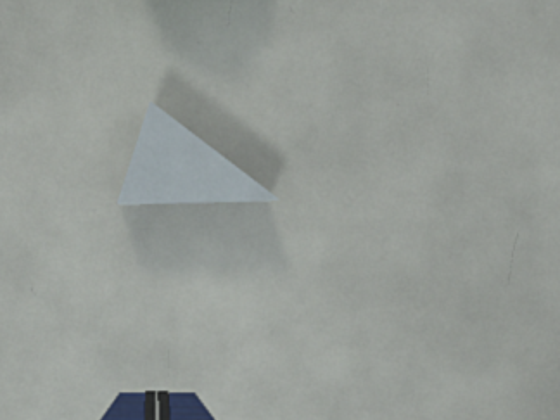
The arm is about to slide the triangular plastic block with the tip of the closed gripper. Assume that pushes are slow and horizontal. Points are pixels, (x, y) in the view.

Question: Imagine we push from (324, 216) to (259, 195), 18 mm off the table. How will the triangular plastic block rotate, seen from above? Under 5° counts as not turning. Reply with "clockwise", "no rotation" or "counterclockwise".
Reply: no rotation

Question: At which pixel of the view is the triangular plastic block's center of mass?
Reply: (181, 170)

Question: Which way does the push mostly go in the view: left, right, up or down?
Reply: left
